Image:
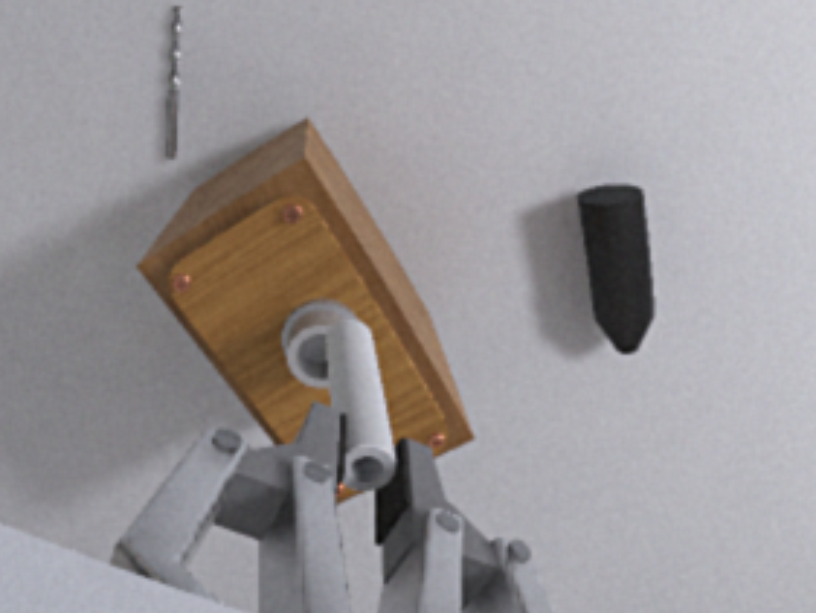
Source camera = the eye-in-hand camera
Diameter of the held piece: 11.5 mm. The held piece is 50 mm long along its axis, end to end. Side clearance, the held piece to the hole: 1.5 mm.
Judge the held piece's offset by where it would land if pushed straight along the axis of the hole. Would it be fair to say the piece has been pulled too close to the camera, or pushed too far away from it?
pulled
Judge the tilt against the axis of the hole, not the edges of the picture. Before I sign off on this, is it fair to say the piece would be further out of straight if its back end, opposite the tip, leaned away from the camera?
Yes
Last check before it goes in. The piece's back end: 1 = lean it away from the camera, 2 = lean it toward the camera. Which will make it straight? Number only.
2
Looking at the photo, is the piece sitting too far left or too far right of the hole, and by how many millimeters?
Too far right, 7 mm
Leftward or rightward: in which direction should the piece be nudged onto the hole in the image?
Leftward
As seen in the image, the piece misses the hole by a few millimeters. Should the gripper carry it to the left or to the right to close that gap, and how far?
To the left, 7 mm
